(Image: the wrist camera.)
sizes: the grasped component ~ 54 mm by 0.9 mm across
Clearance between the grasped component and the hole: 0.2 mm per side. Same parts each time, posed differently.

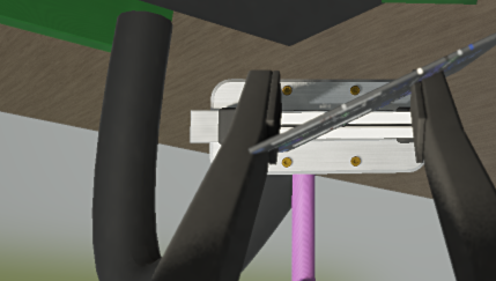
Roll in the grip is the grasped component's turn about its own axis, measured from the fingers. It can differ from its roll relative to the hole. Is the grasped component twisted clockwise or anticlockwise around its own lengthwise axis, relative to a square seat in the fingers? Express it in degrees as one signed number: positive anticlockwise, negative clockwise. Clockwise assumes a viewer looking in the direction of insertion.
25
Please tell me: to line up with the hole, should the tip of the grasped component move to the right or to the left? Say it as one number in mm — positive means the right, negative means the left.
-3
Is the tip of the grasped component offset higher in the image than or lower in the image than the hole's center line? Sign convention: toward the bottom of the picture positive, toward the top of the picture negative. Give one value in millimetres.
-3

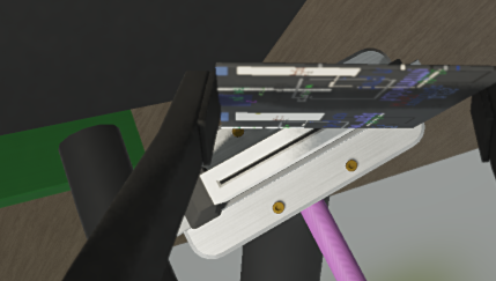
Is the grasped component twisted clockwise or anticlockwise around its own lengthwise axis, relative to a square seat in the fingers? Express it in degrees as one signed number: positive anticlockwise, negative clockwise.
0
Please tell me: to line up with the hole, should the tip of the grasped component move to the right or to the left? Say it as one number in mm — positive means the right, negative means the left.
-4
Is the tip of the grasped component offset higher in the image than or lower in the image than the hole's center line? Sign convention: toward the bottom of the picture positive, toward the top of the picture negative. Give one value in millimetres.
-2

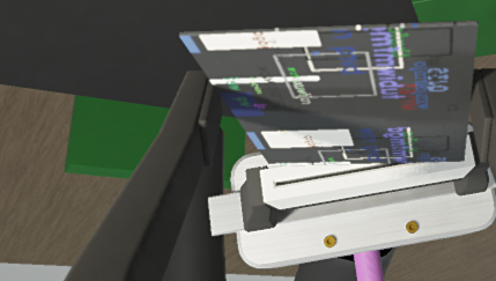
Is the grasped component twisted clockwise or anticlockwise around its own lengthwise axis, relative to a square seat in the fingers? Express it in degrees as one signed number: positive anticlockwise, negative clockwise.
-1
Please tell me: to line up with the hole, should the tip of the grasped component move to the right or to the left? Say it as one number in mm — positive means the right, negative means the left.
0
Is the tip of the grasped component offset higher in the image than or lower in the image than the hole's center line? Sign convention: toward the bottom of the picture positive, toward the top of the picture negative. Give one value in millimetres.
0

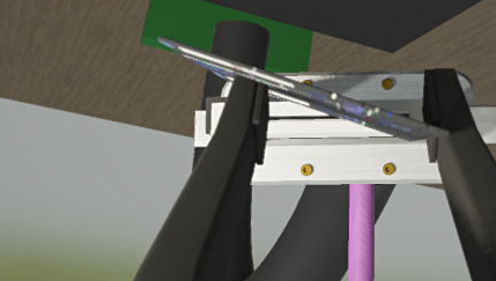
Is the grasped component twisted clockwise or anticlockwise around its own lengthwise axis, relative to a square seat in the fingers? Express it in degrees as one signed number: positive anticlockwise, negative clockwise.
-19
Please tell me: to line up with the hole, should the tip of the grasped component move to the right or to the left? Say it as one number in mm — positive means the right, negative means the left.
-2
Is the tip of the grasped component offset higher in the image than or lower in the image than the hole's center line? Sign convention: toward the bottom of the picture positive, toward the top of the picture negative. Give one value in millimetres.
-2

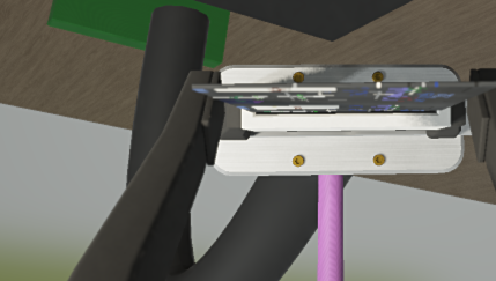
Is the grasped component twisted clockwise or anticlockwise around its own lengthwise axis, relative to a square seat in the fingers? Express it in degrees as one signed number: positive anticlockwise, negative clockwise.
0
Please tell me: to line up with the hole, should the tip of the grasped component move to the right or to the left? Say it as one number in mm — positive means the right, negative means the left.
0
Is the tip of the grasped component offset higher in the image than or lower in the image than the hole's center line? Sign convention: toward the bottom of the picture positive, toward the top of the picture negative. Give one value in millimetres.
0

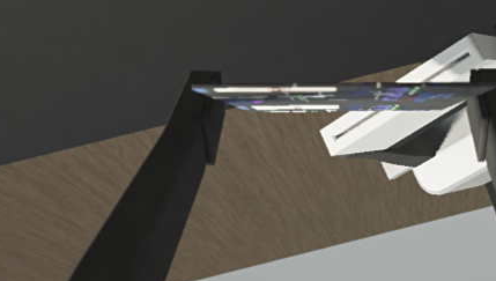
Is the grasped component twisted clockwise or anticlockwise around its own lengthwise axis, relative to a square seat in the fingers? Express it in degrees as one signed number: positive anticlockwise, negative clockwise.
0
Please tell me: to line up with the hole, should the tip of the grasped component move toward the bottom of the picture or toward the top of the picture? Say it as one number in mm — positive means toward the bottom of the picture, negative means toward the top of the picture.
-4
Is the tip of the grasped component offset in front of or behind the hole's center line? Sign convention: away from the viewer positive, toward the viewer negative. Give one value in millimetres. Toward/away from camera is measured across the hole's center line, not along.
3

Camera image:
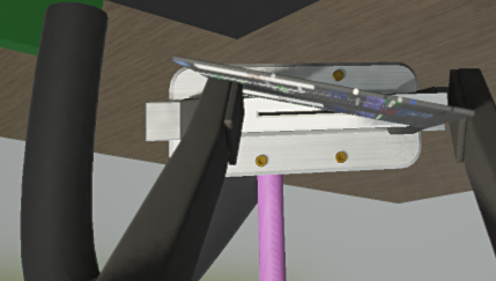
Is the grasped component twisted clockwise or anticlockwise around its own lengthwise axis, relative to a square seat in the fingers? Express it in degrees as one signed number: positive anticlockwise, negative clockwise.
-11
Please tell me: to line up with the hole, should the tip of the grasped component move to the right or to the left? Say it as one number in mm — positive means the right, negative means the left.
7
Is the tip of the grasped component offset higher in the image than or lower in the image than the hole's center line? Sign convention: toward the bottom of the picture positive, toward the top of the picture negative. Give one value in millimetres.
0

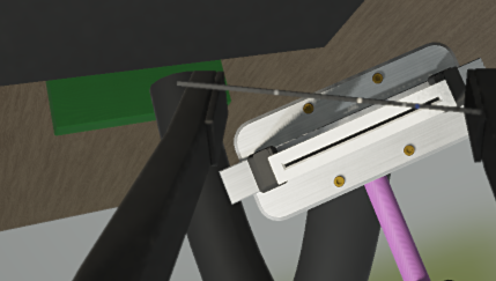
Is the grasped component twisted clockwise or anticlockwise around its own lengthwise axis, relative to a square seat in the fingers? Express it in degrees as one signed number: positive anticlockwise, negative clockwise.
-6
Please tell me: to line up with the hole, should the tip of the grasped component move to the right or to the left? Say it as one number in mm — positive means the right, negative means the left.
0
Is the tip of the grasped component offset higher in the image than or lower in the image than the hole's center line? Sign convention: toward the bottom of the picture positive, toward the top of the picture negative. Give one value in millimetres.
-9
